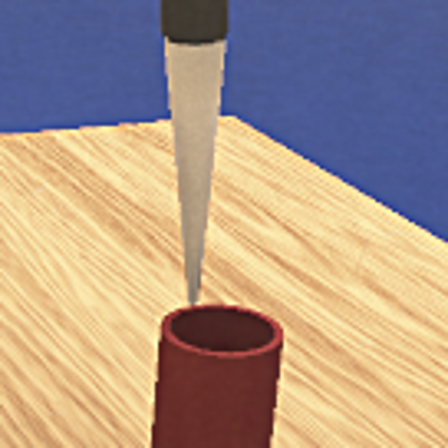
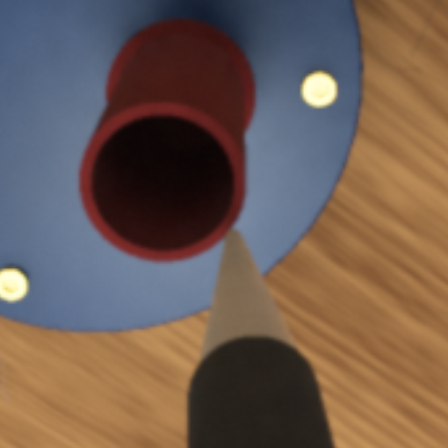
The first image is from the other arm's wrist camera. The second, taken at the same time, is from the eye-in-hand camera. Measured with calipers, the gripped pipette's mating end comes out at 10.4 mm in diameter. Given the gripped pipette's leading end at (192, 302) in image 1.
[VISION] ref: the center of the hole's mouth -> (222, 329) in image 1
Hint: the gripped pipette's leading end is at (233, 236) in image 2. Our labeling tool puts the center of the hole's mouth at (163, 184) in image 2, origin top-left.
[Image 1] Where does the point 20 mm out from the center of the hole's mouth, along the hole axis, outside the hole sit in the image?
(231, 218)
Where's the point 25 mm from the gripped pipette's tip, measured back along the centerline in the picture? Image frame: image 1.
(194, 169)
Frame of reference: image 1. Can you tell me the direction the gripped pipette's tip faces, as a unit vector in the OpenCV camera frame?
[0.04, 0.97, 0.25]
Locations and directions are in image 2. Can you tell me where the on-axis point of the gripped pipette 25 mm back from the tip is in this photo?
(241, 302)
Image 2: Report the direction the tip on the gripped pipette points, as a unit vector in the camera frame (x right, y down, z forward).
[-0.08, -0.24, 0.97]
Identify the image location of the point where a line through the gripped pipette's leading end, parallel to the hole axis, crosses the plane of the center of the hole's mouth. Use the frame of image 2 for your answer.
(233, 236)
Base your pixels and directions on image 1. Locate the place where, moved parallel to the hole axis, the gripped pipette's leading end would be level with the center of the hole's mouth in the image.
(192, 303)
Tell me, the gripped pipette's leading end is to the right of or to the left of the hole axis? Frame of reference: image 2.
Right
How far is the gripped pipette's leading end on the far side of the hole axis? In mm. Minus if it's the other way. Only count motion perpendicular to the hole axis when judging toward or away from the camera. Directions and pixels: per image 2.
6.1
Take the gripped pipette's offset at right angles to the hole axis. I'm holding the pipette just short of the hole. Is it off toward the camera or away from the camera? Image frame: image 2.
It's off away from the camera.
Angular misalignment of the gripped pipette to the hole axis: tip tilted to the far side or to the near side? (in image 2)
Far side
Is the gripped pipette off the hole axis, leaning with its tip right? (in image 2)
No
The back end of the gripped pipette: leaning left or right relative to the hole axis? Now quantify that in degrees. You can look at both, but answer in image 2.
1.8 degrees right
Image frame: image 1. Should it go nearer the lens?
Yes
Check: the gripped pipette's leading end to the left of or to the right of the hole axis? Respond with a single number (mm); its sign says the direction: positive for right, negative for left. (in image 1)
-5.5
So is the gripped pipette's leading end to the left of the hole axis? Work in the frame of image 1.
Yes
